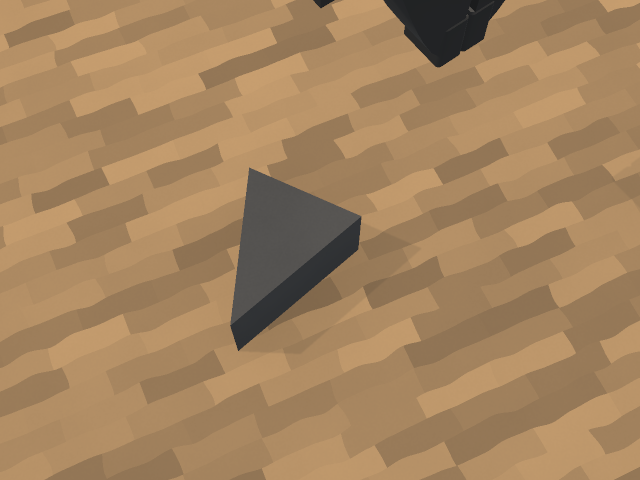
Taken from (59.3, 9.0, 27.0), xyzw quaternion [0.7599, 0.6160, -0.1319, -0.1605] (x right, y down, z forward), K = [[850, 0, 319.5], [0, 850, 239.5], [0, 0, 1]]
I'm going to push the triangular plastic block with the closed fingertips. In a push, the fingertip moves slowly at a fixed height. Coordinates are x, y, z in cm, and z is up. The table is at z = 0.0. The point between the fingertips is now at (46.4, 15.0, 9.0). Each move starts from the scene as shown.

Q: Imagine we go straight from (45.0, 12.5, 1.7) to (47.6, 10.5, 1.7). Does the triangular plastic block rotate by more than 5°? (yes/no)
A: no

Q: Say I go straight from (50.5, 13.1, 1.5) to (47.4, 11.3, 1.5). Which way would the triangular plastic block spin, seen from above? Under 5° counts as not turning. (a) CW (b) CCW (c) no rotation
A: b

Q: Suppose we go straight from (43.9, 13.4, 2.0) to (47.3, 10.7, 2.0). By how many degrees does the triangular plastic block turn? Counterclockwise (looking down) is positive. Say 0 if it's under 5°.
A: 0
